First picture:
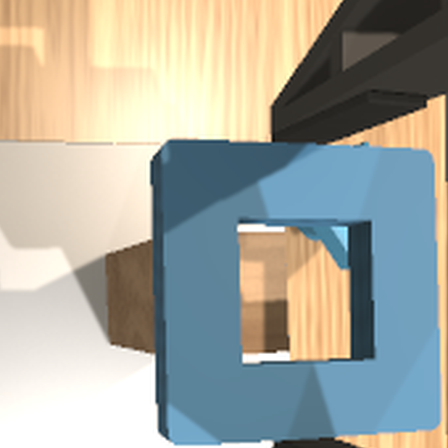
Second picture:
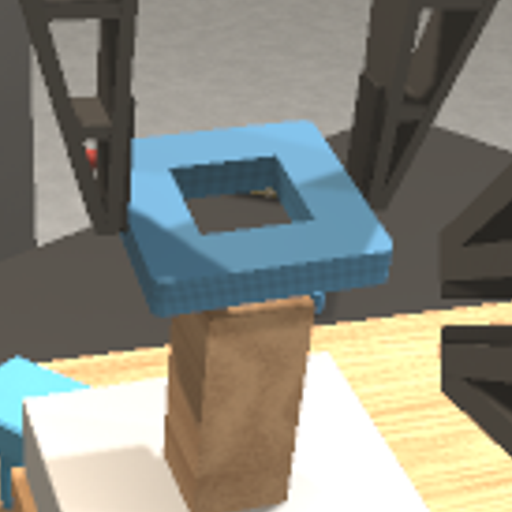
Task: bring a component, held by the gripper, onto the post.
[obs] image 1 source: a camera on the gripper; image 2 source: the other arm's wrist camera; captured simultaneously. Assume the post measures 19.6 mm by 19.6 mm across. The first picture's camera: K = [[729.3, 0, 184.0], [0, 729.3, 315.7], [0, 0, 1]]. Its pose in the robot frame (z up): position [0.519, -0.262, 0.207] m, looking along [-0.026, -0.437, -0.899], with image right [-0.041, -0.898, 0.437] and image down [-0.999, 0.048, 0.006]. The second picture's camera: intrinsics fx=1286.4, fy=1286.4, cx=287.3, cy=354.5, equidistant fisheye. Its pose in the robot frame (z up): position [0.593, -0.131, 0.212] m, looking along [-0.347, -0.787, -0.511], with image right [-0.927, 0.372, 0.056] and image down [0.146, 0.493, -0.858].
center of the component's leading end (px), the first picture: [288, 293]
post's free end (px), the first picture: [231, 293]
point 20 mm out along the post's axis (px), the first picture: [287, 291]
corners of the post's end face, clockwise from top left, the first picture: [170, 232], [285, 231], [289, 351], [175, 359]
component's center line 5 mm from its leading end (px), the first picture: [301, 291]
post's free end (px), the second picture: [244, 281]
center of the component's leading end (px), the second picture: [237, 227]
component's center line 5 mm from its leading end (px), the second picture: [239, 204]
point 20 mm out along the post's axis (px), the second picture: [254, 184]
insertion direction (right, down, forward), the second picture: [-0.11, 0.78, 0.61]
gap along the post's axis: 7.3 mm
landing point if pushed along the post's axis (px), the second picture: [234, 261]
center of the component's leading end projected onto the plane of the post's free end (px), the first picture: [268, 294]
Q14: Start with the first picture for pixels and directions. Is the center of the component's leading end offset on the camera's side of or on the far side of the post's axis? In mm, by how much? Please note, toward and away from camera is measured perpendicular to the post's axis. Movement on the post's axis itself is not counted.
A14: far side, 6.3 mm
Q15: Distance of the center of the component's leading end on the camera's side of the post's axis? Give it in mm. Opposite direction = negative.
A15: -6.3
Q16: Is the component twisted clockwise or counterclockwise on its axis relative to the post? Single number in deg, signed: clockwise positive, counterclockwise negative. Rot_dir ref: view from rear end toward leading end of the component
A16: 2
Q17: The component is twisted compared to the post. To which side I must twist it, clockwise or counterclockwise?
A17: Counterclockwise
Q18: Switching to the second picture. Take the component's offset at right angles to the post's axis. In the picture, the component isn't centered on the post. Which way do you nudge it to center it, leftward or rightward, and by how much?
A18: Rightward, 2.2 mm
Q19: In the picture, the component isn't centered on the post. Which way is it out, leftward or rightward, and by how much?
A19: Leftward, 2.2 mm
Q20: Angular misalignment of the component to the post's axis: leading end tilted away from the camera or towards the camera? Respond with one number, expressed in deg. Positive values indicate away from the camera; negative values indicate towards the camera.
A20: 4
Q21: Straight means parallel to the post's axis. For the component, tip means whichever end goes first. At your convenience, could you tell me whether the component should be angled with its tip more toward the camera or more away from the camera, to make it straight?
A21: Toward
